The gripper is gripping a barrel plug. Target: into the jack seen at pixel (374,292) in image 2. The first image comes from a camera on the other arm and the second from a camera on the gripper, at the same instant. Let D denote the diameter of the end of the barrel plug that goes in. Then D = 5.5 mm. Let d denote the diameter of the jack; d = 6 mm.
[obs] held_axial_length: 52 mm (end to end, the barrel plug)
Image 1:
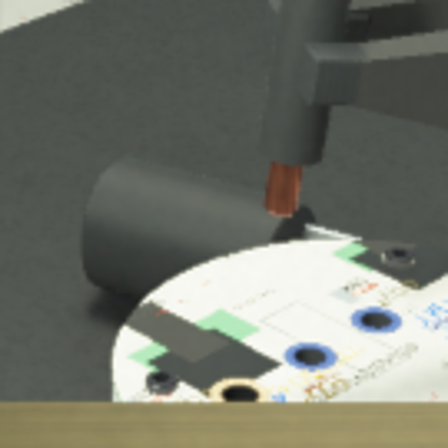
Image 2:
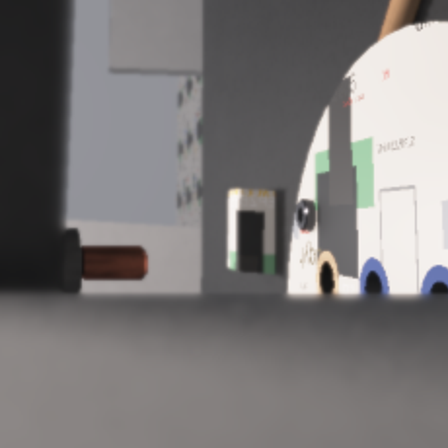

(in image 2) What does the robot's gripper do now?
Tilt the barrel plug's tail end 4 degrees toward the top of the picture and 6 degrees further from the camera, pivoting on its tip. Move the barrel plug 2.1 mm toward the bottom of the picture and 8.2 mm nearer to the camera. Then guide it straight in.
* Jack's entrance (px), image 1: [310, 356]
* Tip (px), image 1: [279, 211]
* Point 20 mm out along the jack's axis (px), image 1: [316, 258]
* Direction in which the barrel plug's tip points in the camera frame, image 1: [-0.15, 0.89, 0.44]
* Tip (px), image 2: [145, 262]
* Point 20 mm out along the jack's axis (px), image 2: [231, 282]
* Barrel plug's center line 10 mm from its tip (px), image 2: [84, 262]
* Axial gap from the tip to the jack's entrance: 31.5 mm
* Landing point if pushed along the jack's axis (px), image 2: [350, 276]
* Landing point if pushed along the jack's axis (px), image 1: [271, 370]
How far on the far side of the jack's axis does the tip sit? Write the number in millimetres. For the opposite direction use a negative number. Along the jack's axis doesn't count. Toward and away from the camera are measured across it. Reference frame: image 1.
-5.3
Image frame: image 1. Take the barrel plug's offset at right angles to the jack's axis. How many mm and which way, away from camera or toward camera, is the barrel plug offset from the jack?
5.3 mm toward the camera.
